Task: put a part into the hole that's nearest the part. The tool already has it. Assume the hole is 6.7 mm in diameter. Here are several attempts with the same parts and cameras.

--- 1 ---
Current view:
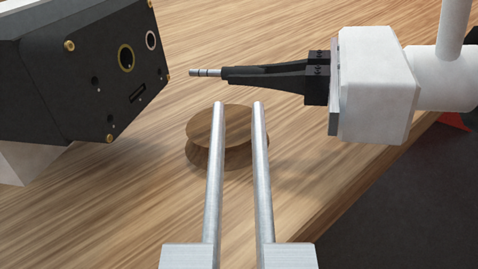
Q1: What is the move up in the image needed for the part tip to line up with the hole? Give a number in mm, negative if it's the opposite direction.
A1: 0.0

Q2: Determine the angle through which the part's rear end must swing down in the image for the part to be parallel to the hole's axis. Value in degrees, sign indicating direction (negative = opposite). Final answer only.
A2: 0
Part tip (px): (189,72)

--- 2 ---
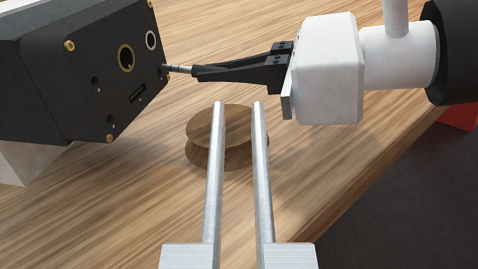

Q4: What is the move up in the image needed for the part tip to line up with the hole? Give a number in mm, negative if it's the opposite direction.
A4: -4.5

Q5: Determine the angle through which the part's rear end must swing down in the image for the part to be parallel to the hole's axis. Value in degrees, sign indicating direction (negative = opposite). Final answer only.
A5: -5
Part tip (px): (161,67)

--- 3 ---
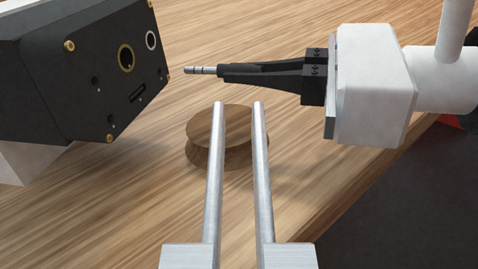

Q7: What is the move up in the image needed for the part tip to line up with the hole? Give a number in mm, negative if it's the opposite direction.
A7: -2.1

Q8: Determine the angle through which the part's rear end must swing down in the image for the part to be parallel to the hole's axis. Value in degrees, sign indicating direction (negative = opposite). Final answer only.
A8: 0
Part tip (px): (184,70)

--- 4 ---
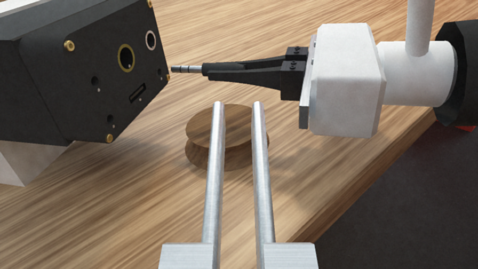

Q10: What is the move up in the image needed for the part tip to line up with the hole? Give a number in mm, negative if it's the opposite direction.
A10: -2.9

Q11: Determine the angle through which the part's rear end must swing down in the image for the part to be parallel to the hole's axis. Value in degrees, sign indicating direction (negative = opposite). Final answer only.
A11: 0
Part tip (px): (171,69)

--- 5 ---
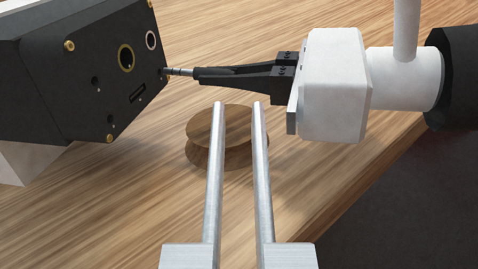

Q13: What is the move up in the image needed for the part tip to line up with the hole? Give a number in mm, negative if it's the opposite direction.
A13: -1.2

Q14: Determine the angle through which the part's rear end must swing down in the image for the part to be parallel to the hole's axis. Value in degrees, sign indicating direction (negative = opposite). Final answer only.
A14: -3
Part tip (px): (163,71)

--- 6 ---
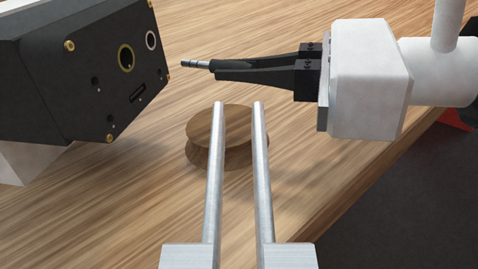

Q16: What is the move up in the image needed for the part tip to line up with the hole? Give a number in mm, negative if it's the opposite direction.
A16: -8.2

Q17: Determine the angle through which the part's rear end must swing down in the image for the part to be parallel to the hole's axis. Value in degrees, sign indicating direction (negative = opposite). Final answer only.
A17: -5
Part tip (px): (182,62)

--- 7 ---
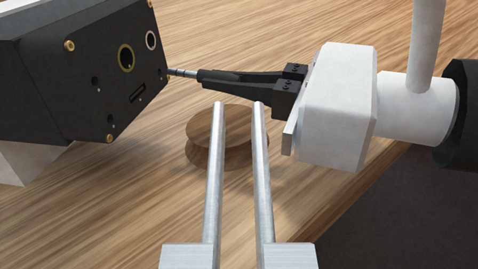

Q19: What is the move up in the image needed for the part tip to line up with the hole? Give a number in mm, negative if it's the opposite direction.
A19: -1.1

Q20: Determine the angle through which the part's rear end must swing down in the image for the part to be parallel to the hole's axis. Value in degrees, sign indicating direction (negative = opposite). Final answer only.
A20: -6
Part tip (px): (168,71)
